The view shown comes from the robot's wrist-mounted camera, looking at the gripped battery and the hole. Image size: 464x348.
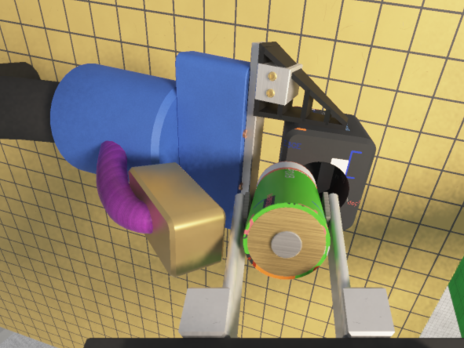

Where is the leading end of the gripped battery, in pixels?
(286,190)

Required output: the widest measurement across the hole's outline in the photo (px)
63 px

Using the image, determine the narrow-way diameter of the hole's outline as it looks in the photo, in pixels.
55 px

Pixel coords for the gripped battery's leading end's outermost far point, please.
(289,217)

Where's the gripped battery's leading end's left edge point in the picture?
(257,192)

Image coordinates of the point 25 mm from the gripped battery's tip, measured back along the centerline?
(286,207)

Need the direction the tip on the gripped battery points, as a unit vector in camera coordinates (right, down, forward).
[0.00, -0.40, 0.92]

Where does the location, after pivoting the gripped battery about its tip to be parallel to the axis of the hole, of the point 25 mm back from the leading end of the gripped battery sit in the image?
(286,214)

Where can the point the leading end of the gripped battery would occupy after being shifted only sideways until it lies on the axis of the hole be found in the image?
(318,193)

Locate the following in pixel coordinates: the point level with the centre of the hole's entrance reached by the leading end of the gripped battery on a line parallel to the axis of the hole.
(286,187)

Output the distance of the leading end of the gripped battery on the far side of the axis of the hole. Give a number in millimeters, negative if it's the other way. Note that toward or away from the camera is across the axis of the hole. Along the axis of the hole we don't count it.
-3.6

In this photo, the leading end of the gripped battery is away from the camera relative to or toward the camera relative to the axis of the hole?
toward

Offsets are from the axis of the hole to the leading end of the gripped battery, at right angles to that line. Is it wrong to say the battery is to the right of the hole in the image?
Yes

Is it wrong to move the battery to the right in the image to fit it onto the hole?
No

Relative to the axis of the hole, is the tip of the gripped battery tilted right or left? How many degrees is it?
left, 1°

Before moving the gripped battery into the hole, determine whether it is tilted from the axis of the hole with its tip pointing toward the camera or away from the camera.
away

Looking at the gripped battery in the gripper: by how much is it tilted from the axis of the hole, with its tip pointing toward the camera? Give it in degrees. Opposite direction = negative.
-8
